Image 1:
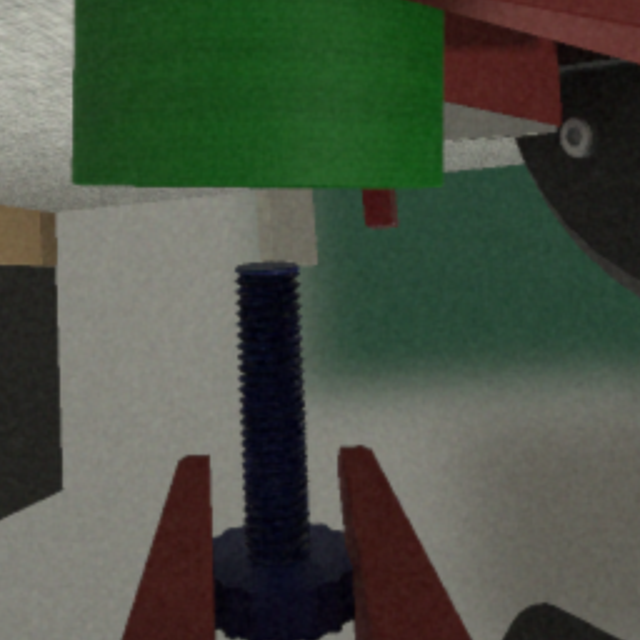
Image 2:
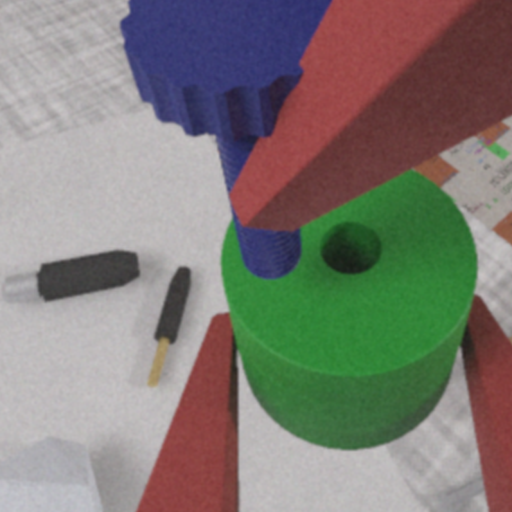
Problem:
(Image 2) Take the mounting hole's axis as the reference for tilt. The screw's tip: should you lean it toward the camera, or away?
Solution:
toward

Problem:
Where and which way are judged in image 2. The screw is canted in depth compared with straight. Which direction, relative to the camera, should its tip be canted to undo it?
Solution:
Toward the camera

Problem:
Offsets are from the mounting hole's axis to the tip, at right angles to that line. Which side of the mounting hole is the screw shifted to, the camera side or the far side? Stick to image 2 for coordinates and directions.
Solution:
The camera side, 5.0 mm.

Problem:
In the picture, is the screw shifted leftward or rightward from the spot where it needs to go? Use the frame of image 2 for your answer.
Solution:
It's shifted leftward.

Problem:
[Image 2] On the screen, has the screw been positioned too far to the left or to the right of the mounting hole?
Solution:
It has been positioned too far to the left.
